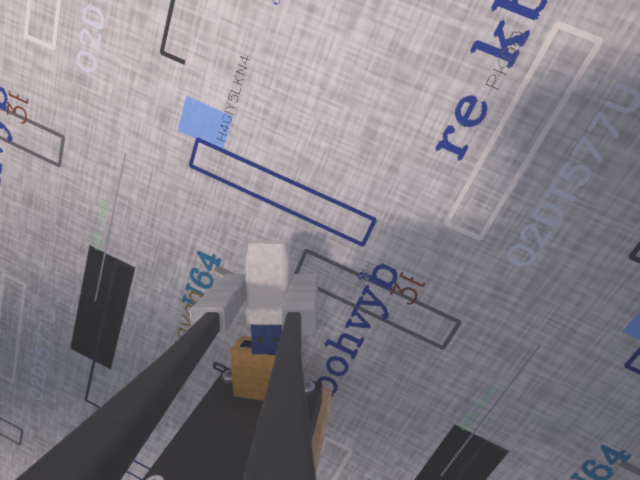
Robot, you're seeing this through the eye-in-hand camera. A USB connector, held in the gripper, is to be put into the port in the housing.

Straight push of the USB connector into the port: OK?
Not yet. Swing the USB connector's back end 7 deg nearer to the camera, pivoting on its leading end. Roll it 11 deg clockwise, as seen from its back end. Shift the USB connector 4.6 mm to the left and 13.7 mm further from the camera. Then slide it straight in.
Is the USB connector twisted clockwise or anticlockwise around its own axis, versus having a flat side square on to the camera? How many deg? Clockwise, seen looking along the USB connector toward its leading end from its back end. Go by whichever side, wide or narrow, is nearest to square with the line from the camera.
9 deg clockwise
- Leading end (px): (269, 352)
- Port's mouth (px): (256, 345)
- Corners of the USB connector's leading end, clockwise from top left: (253, 348), (286, 349), (285, 355), (251, 354)
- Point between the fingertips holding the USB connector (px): (271, 284)
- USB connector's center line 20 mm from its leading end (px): (268, 298)
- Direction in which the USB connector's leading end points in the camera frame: [-0.01, 0.99, 0.14]
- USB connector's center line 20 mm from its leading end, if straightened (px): (267, 300)
